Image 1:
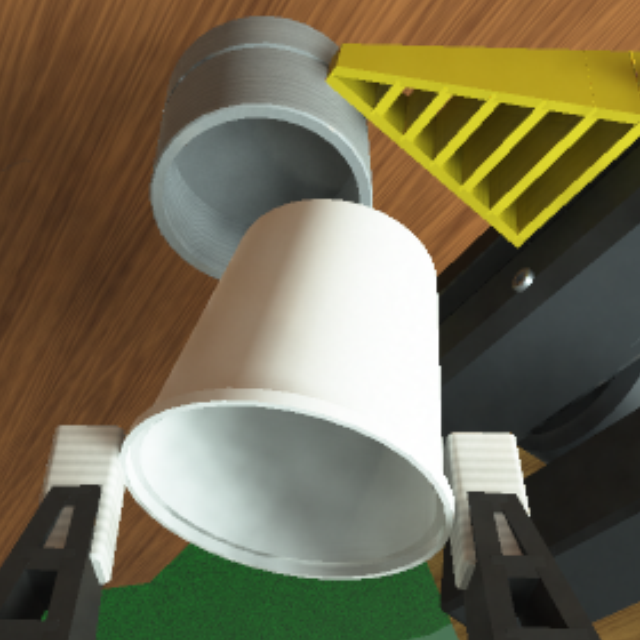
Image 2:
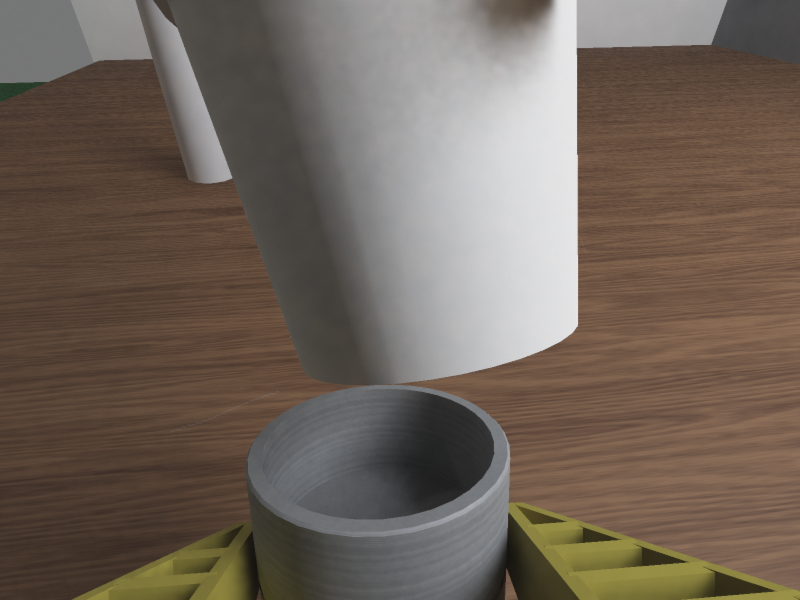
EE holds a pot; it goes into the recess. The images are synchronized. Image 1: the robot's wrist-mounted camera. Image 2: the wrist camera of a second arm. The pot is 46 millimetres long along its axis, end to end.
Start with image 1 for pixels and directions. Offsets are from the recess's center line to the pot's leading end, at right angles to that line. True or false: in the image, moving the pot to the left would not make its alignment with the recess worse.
True
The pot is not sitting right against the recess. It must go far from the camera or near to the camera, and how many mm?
Far from the camera, by 1 mm.
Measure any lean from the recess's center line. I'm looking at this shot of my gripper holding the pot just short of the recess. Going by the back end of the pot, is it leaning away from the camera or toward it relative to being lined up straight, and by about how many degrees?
Away from the camera, 4°
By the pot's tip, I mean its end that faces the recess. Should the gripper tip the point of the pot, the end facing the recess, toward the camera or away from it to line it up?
Away from it
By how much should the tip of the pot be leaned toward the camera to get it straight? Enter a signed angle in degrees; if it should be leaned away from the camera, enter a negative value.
-4°
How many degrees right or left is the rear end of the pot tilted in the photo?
11° left.
